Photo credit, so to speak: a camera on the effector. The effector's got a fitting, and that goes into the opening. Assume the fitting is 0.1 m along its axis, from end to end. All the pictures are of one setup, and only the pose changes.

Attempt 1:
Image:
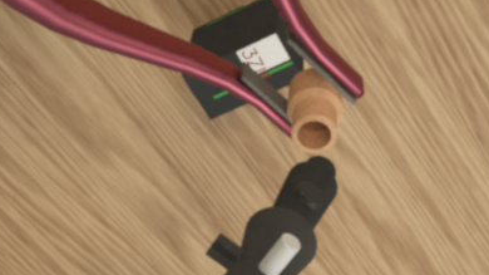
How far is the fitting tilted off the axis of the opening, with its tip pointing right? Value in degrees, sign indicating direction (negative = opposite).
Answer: 13
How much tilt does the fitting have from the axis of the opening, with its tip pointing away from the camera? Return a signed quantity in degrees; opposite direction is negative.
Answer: 10

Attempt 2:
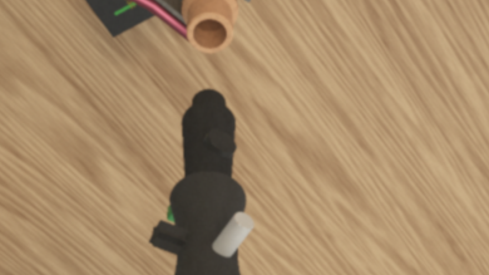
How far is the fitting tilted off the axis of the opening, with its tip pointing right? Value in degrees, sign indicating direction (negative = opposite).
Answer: 0
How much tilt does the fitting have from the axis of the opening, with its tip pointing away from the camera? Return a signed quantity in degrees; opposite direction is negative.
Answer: 0

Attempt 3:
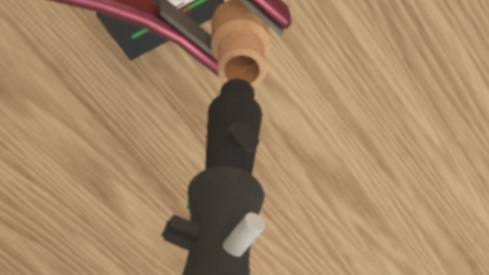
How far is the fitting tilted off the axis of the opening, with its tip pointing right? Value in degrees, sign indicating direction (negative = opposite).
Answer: 5
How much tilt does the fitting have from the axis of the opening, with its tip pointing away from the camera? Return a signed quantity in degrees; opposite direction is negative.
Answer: -2

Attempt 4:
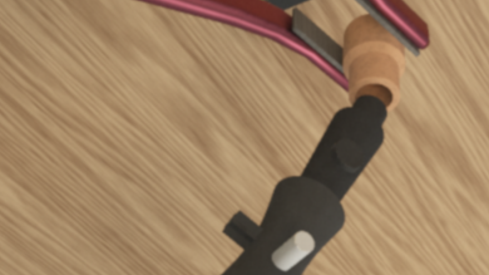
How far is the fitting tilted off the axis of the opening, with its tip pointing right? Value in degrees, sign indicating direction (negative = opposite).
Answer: 21
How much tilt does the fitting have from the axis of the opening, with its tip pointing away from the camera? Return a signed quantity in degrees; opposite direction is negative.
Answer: 6

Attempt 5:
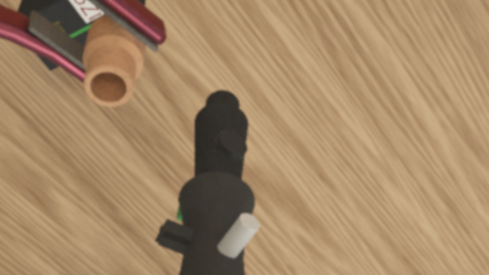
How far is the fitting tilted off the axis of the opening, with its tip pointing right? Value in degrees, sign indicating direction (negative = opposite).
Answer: 1
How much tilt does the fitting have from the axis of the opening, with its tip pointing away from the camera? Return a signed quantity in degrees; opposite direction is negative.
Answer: 0

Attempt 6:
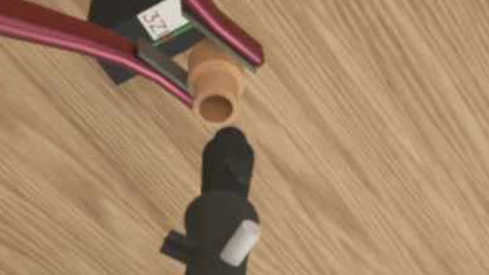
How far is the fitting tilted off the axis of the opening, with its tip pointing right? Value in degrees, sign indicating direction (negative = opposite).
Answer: 4
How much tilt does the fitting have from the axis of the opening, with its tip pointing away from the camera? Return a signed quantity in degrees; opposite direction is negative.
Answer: 8

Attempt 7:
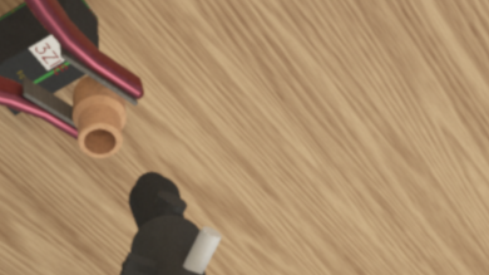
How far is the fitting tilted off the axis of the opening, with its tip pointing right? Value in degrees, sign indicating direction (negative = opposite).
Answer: -3
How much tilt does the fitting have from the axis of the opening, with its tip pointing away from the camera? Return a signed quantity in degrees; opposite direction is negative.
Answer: 18

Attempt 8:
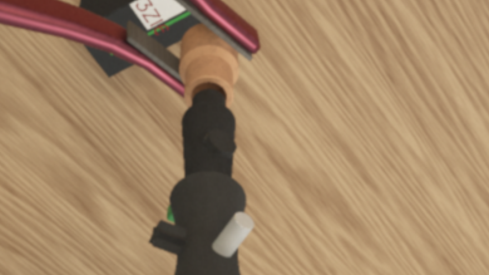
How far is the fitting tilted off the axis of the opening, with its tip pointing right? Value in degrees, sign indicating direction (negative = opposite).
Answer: 0
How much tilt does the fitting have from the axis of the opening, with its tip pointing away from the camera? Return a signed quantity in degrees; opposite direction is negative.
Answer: 0
